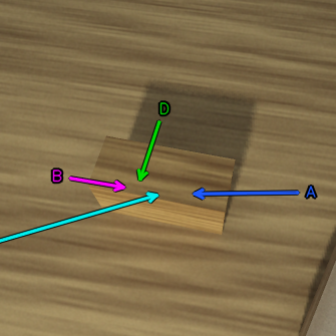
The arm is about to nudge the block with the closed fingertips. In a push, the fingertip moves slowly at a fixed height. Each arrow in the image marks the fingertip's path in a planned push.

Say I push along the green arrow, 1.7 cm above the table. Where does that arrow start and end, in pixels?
From [159, 121] to [140, 179]

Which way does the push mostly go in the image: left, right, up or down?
down

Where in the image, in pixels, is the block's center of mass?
[165, 186]

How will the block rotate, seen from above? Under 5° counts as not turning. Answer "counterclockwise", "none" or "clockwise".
counterclockwise
